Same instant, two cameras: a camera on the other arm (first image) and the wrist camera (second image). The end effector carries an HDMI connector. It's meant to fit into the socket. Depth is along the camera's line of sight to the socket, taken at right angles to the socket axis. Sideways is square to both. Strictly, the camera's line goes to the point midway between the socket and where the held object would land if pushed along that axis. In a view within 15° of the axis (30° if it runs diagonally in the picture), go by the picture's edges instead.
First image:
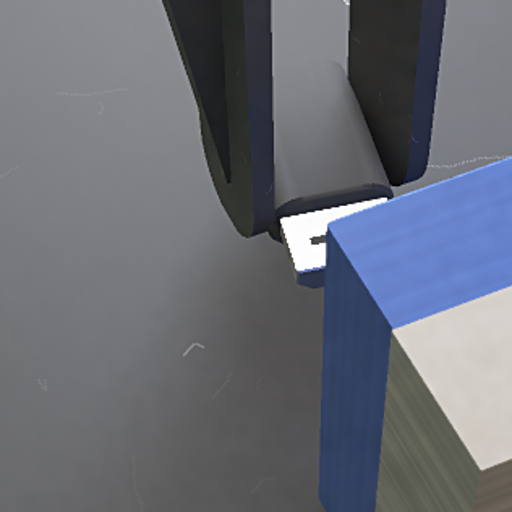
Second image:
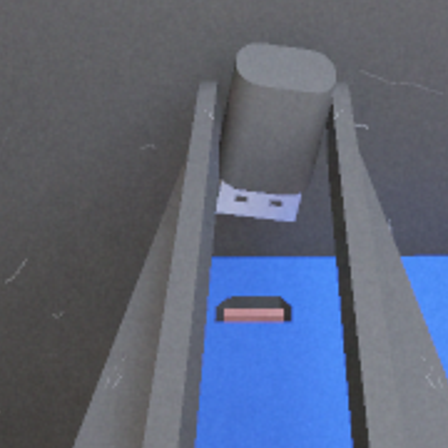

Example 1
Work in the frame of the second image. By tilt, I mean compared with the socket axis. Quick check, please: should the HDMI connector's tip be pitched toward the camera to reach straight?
Yes
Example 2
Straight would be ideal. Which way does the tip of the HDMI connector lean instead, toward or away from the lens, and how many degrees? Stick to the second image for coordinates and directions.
Away from the lens, 4°
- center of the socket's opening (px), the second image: (253, 309)
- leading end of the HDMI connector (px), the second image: (255, 206)
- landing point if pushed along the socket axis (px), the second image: (257, 297)
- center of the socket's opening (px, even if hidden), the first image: (432, 395)
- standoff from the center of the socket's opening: 22 mm
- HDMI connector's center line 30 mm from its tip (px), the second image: (284, 77)
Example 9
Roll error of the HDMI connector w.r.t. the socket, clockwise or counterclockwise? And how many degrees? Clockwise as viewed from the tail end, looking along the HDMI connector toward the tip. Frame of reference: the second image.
0°
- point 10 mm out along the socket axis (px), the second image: (252, 269)
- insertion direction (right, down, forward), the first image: [0.36, 0.74, -0.57]
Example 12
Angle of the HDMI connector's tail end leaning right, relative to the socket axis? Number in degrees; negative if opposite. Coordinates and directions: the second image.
10
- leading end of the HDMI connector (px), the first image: (351, 272)
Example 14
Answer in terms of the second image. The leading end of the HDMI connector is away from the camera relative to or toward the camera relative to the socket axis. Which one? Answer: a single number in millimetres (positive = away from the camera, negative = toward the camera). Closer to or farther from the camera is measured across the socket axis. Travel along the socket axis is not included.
2
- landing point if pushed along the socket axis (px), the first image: (435, 404)
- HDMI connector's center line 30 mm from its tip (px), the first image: (291, 101)
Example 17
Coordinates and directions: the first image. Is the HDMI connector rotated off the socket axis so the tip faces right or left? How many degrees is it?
left, 11°
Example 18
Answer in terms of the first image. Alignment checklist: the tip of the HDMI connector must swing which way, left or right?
right
